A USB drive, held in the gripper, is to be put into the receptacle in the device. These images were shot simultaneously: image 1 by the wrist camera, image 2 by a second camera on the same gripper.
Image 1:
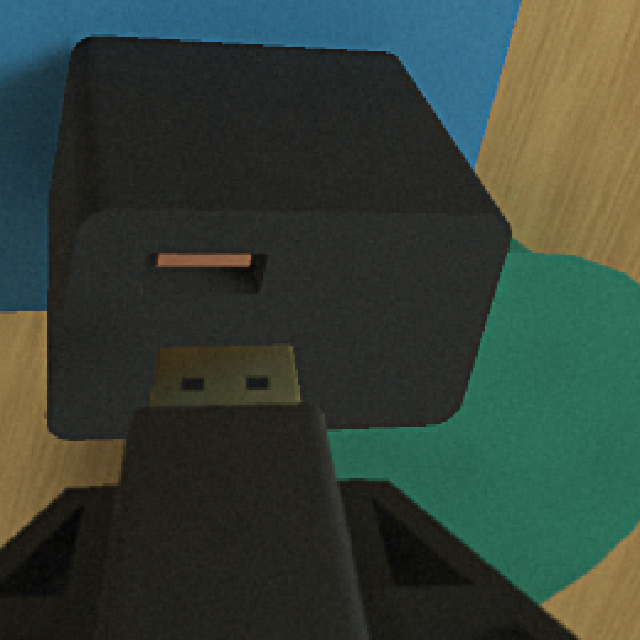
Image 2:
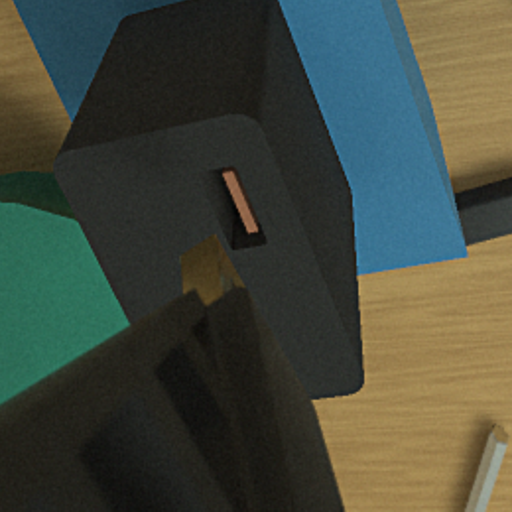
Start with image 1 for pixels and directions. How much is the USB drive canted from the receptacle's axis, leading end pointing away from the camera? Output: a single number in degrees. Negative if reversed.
22

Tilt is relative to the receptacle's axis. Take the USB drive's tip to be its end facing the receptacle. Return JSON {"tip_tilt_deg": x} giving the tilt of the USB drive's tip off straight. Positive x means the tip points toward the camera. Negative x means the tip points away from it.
{"tip_tilt_deg": -22}

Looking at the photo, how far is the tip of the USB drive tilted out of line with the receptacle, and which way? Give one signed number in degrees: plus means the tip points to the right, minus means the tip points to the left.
6°

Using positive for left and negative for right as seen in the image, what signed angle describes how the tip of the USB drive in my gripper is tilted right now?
-6°

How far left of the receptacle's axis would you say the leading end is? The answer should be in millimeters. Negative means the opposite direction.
-0.1

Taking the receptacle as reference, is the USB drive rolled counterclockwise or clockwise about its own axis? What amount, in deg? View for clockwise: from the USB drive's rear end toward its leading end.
Counterclockwise, 9°
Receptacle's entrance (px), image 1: (204, 274)
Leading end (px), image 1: (225, 371)
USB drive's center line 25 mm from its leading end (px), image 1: (230, 622)
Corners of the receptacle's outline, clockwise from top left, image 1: (146, 253), (268, 253), (259, 294), (138, 295)
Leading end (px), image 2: (223, 290)
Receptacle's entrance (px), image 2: (233, 209)
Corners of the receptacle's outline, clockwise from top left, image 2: (196, 173), (234, 165), (268, 244), (231, 251)
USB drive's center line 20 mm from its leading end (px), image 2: (250, 449)
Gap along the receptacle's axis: 10.7 mm
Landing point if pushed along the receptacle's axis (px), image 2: (234, 209)
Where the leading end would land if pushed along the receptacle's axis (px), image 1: (204, 273)

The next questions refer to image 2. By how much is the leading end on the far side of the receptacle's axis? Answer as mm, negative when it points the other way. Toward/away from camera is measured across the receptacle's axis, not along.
0.0
